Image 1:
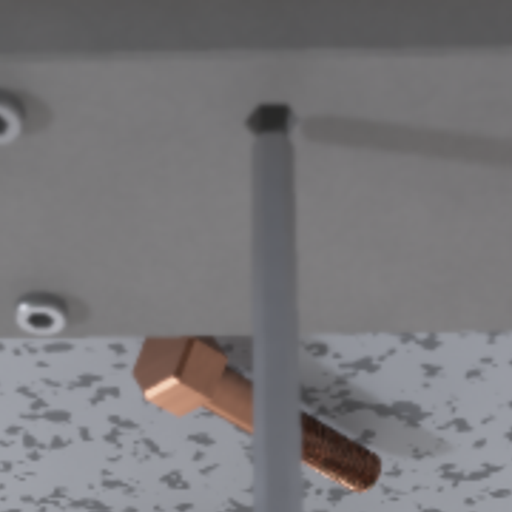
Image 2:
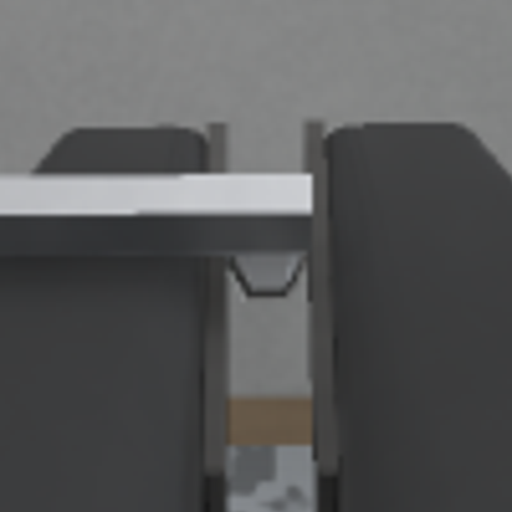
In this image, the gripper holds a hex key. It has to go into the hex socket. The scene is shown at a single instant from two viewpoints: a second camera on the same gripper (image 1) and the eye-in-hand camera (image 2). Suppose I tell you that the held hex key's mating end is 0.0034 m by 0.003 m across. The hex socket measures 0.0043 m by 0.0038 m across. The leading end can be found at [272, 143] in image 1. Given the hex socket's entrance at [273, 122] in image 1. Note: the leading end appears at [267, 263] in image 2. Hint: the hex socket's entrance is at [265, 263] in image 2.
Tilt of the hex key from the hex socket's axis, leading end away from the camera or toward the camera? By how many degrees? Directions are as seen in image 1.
0 degrees
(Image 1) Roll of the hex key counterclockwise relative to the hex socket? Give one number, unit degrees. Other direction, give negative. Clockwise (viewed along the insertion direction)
0
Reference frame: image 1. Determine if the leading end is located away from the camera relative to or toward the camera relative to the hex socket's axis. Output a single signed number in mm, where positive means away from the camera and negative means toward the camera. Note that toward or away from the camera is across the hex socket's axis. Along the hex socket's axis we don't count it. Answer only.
0
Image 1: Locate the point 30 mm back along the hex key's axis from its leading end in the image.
[277, 465]
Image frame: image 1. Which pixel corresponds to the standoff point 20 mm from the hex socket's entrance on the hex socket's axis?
[277, 326]
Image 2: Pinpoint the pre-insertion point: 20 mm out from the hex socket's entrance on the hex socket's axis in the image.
[264, 245]
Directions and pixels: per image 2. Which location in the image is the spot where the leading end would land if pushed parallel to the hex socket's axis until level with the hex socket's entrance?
[267, 265]
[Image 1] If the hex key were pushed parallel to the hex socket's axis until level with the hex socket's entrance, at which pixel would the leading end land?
[272, 122]
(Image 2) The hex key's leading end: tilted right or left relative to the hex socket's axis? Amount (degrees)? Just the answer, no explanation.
0 degrees
